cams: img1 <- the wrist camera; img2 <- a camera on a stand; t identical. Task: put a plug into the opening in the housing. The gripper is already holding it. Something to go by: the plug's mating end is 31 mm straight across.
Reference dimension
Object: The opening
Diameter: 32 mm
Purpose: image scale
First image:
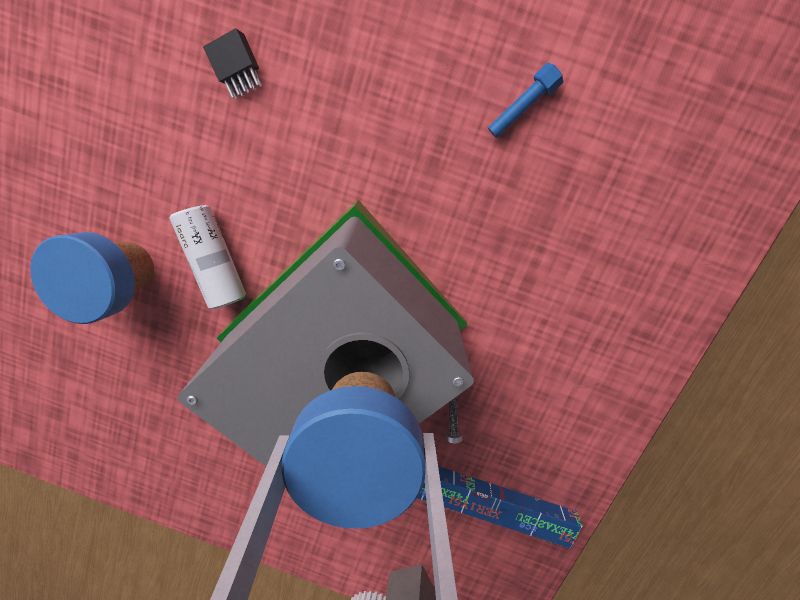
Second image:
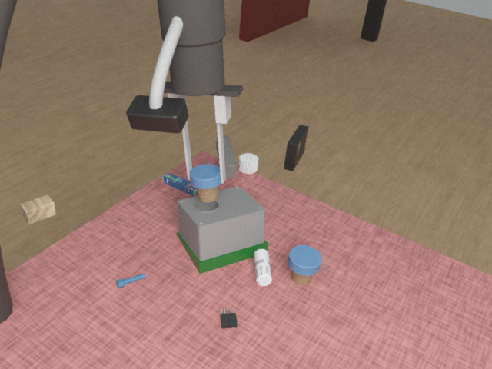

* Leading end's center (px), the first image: (362, 401)
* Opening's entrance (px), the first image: (363, 374)
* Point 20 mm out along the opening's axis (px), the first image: (359, 405)
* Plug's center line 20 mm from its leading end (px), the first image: (358, 432)
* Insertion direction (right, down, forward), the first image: [0.00, -0.39, 0.92]
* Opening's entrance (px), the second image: (207, 205)
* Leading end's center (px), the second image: (208, 197)
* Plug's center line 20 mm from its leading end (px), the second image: (207, 184)
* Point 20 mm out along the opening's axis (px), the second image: (206, 192)
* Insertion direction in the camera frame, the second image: [0.00, 0.90, 0.45]
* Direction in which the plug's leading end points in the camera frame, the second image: [0.03, 0.85, 0.52]
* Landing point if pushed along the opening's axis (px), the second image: (208, 203)
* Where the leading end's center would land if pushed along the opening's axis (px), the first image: (364, 388)
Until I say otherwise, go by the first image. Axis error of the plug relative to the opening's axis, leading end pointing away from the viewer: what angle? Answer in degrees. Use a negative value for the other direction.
5
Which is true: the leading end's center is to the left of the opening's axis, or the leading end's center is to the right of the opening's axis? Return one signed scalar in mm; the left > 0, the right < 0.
-1.2
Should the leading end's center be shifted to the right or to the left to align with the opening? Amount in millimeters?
1.2 mm left
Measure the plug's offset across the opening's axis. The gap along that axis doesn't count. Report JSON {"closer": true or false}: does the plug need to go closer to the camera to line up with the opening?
{"closer": true}
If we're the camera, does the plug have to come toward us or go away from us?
toward us
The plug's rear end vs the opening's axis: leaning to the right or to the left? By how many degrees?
0 deg
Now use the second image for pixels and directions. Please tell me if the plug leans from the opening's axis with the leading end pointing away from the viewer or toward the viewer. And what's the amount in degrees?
5 deg away
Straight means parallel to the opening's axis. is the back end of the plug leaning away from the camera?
no
